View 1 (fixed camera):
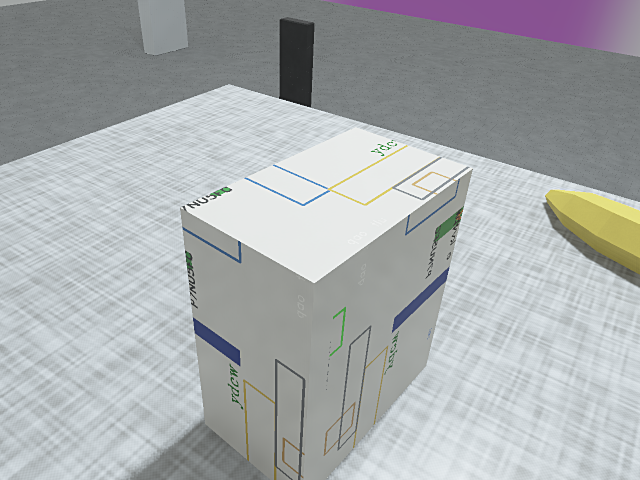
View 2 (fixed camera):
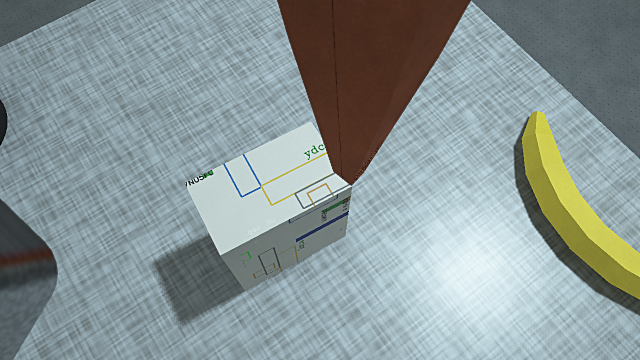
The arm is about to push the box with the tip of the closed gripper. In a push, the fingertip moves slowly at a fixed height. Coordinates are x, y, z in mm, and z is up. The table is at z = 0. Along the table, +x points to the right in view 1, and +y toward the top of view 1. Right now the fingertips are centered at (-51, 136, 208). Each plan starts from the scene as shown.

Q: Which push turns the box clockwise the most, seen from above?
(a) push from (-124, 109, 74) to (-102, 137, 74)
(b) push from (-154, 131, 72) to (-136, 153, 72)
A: (b)

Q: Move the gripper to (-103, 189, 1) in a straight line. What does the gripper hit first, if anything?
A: The box

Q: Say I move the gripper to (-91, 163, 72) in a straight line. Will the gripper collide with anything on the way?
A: Yes

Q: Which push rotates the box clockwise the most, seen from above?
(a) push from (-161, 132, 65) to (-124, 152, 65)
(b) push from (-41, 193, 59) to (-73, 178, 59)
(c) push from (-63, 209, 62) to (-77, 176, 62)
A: (c)
